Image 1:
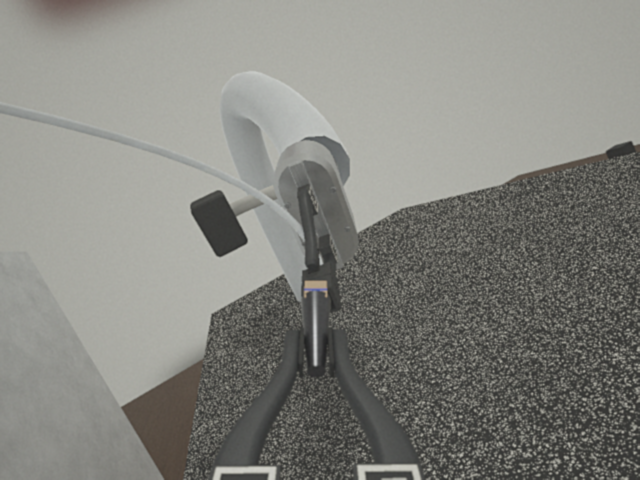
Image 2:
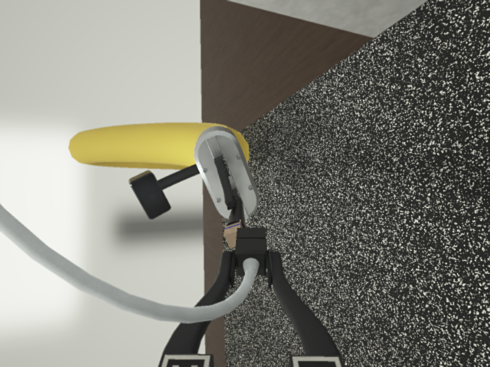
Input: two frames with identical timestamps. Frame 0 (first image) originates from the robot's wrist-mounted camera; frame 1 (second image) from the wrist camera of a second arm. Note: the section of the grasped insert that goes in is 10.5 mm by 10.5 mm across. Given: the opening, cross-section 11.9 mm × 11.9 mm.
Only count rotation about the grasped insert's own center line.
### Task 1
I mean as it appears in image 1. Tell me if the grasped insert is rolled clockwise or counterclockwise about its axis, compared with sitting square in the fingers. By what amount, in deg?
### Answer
0°
